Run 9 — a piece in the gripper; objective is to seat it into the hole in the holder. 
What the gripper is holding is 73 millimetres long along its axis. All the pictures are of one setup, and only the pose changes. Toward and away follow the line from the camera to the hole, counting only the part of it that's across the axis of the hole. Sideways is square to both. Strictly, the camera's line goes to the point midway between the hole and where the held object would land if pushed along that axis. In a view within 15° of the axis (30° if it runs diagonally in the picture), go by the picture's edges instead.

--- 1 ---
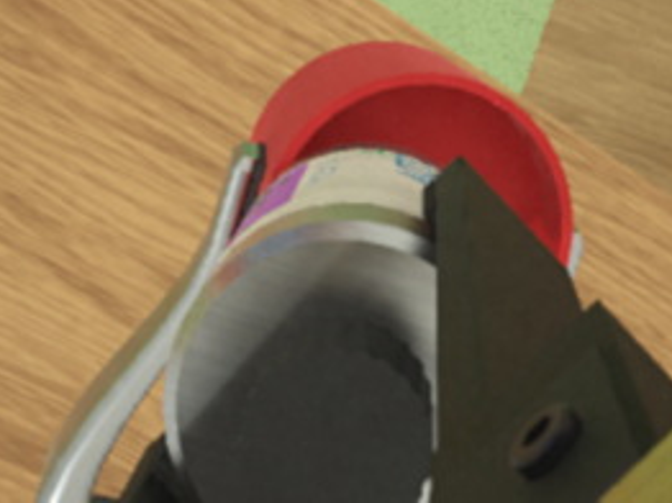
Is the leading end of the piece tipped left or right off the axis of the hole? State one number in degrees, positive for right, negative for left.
9
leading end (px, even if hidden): (367, 274)
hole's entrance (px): (419, 232)
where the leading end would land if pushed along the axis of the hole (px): (363, 265)

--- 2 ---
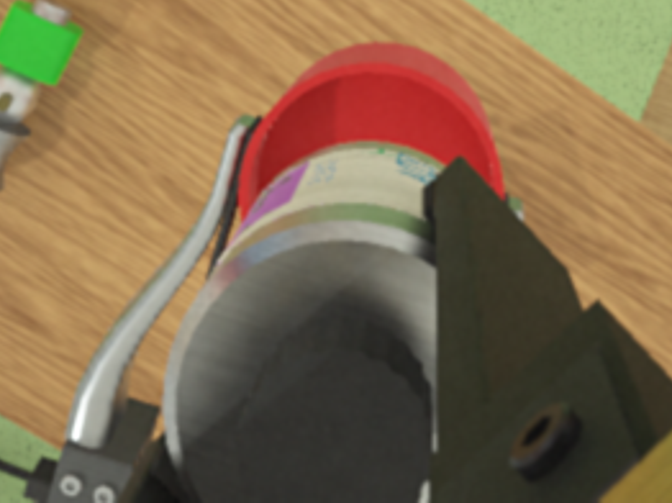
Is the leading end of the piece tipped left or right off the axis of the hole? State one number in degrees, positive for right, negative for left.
0
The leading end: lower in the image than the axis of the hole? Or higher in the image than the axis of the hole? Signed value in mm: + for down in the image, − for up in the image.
2
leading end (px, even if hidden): (368, 273)
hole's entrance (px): (371, 196)
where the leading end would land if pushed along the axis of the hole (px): (381, 203)
